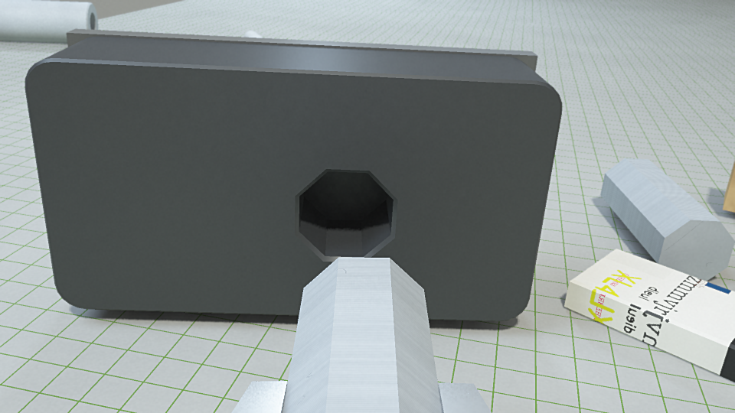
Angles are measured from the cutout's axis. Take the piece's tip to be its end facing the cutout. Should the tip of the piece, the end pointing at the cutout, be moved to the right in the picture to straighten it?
No
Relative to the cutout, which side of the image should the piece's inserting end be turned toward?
Left
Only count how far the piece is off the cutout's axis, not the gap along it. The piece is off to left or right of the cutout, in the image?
Right
